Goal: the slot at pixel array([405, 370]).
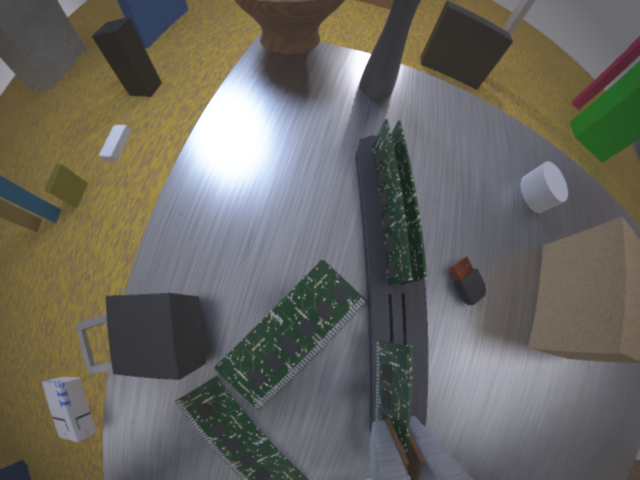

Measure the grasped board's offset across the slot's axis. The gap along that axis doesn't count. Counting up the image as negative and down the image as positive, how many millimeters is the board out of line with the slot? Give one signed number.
+26 mm
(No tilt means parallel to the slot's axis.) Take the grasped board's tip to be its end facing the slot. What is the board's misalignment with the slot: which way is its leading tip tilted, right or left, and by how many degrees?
Left, 5 degrees
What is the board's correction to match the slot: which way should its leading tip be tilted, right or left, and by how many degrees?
Right, 5 degrees
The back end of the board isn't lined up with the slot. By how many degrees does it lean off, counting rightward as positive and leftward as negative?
+5°
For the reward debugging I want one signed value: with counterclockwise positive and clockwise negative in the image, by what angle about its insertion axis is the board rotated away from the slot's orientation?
-2°
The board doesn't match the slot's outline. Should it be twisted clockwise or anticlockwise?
anticlockwise
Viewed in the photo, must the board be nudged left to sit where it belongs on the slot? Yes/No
No
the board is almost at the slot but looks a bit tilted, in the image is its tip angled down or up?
its tip is angled down.
